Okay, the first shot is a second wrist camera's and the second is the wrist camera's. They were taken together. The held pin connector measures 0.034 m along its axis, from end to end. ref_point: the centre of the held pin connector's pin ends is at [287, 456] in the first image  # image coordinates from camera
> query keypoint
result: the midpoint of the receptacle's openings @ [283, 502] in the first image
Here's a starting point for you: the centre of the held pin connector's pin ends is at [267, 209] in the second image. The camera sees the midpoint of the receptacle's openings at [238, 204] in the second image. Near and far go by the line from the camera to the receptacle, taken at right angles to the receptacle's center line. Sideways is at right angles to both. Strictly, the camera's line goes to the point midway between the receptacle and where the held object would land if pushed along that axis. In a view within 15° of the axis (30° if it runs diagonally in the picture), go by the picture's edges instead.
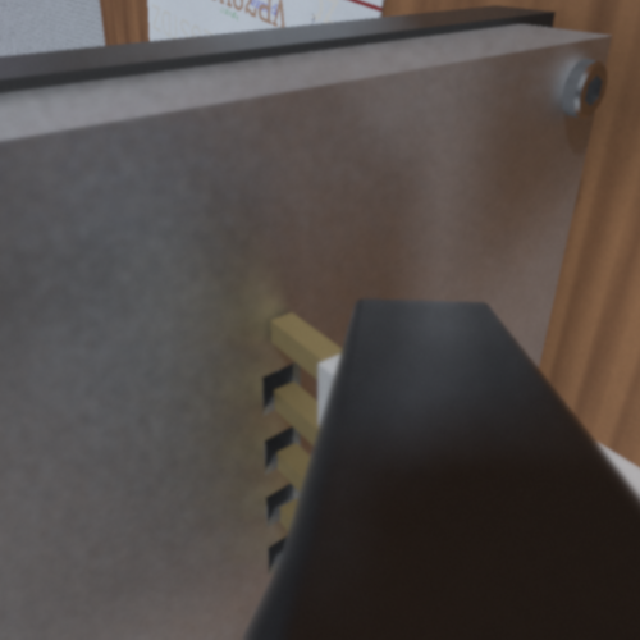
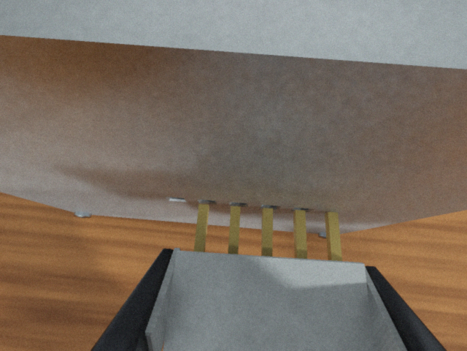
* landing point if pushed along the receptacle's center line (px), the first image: [283, 453]
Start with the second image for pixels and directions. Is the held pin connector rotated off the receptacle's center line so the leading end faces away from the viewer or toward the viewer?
away
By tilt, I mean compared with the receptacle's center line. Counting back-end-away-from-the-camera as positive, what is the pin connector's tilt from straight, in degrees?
-4 degrees
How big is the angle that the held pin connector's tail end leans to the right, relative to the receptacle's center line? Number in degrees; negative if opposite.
1
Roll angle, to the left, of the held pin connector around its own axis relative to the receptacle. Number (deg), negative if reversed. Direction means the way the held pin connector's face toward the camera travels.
1
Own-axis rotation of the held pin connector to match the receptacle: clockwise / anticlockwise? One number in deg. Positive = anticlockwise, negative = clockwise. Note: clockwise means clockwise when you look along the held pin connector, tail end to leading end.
-1
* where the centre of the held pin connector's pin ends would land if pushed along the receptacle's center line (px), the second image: [267, 207]
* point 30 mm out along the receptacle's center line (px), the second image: [228, 339]
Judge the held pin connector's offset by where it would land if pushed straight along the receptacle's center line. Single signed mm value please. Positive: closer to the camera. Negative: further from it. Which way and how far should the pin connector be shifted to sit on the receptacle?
1
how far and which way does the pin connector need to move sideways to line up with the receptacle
7 mm left
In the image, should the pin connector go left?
Yes
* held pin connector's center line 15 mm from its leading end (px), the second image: [266, 272]
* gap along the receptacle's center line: 1 mm
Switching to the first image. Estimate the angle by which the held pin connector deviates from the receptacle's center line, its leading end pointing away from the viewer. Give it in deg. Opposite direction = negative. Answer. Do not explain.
3
